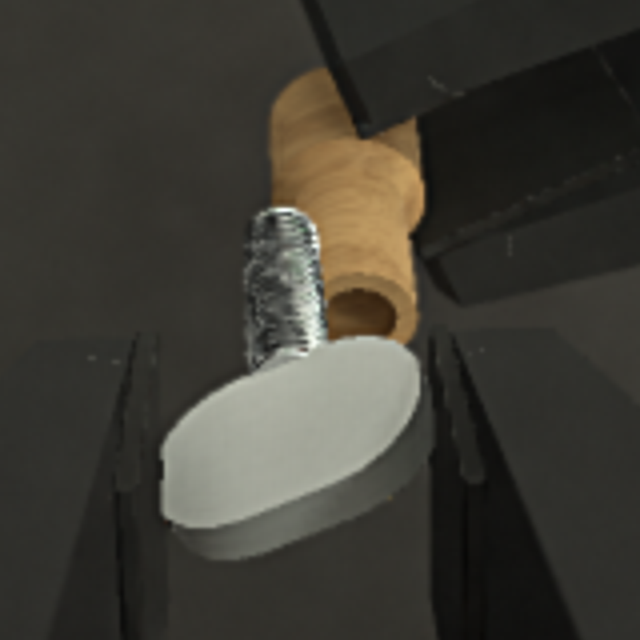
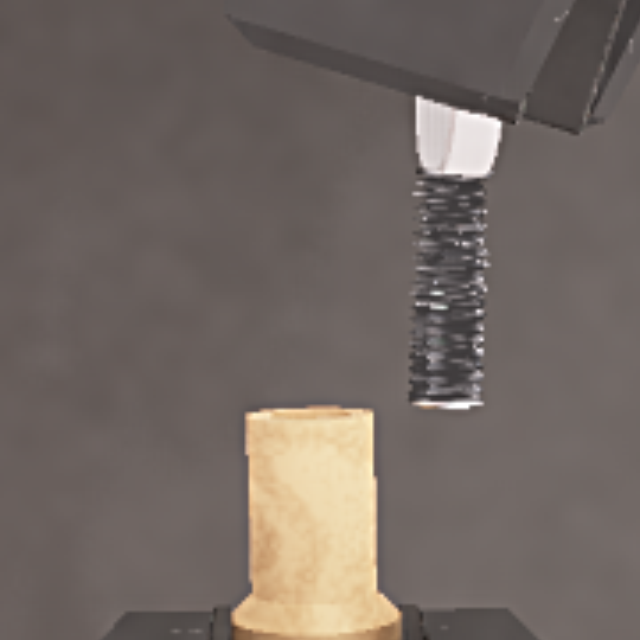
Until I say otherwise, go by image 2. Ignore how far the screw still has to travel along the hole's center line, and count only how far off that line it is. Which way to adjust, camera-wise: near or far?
Near.
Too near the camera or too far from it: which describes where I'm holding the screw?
Too far from it.
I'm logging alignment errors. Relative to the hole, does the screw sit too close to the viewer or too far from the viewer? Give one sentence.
It sits too far from the viewer.
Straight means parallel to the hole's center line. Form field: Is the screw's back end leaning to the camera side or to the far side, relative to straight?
The back end leans 2.2° to the camera side.
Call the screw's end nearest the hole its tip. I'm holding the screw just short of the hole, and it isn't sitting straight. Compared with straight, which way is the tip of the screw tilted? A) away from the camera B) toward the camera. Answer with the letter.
A
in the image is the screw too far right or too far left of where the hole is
too far right
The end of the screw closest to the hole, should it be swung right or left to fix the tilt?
It should be swung right.
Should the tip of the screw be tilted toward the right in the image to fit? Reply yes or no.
yes
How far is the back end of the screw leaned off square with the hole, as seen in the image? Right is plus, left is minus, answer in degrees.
3.0°
